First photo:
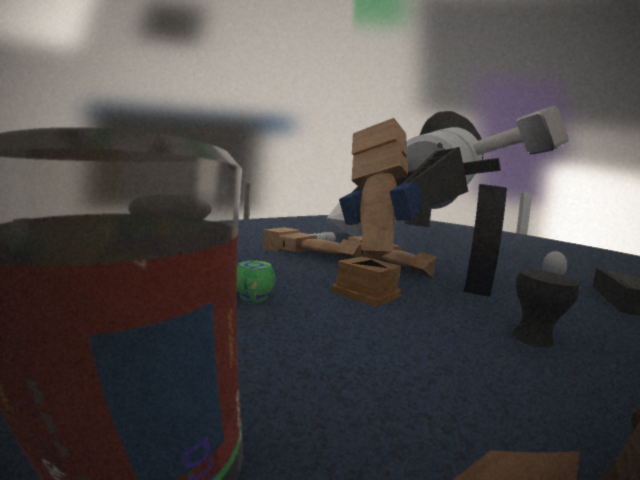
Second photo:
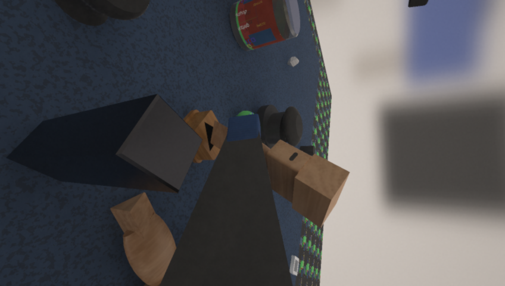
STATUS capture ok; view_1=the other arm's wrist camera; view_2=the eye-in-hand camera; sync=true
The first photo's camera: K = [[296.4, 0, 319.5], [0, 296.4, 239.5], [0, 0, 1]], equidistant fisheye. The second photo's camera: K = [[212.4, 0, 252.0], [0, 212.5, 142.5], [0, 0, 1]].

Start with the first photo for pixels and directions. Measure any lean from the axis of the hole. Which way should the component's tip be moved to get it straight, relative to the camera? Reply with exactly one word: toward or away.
away
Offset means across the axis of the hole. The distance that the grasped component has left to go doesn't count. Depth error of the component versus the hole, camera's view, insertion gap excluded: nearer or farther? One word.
nearer
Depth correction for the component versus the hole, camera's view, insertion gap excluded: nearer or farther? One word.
farther
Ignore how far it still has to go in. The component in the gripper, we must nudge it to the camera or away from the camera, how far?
Away from the camera, 1.9 mm.
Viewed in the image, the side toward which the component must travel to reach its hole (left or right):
Left
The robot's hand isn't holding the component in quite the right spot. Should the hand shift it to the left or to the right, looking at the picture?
It should shift it to the left.
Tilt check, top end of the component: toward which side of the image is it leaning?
Left
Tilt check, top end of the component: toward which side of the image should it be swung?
Right
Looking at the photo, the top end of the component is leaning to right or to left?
left
